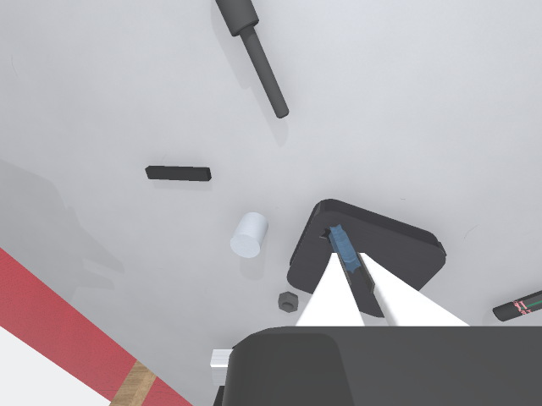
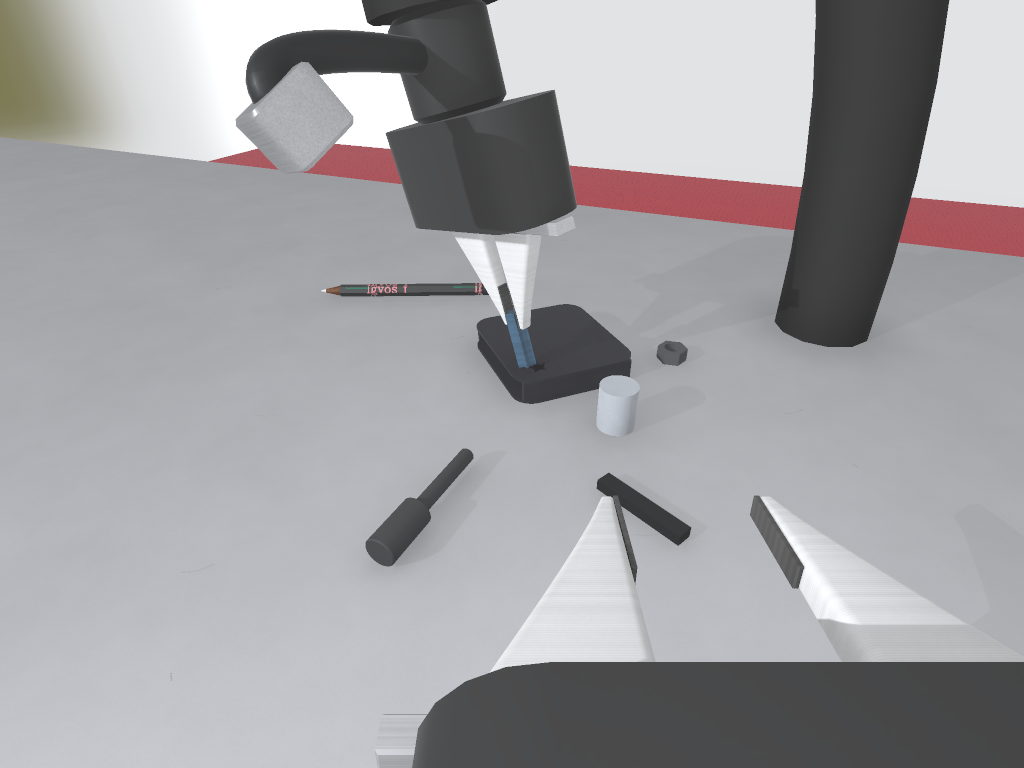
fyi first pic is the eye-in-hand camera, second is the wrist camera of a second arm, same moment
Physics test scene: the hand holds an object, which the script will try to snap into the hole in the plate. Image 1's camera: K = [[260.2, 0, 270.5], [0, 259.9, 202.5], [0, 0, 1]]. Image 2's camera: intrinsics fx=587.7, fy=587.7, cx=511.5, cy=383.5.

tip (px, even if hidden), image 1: [336, 230]
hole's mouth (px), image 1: [330, 235]
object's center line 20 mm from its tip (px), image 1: [344, 250]
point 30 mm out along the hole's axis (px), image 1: [328, 270]
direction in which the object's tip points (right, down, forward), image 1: [0.00, -0.43, 0.90]
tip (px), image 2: [527, 365]
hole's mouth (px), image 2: [537, 366]
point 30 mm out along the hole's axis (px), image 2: [538, 319]
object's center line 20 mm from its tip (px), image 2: [519, 333]
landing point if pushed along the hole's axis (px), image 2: [527, 366]
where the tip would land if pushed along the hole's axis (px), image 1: [336, 229]

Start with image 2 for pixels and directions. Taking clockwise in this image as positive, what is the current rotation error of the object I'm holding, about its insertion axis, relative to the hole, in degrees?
-16°

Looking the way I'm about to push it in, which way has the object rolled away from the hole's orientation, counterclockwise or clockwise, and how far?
Counterclockwise, 16°.

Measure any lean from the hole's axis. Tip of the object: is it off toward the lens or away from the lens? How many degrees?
Toward the lens, 5°

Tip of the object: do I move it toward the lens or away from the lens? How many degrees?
Away from the lens, 5°

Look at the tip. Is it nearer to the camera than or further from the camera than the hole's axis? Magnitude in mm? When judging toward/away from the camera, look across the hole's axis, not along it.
0.9 mm nearer

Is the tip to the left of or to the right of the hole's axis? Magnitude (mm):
5.7 mm left

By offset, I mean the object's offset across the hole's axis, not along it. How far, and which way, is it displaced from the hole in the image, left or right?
5.7 mm left

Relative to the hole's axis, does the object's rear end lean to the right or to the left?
left

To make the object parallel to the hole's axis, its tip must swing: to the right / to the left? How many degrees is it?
14° left
